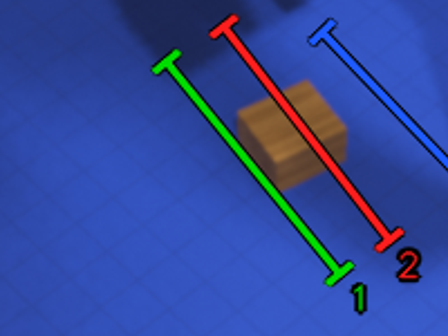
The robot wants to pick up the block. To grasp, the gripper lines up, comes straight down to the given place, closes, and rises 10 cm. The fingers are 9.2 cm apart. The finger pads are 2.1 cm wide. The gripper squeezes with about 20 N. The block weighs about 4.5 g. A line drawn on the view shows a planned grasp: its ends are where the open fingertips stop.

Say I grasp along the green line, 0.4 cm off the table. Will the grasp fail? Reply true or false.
false
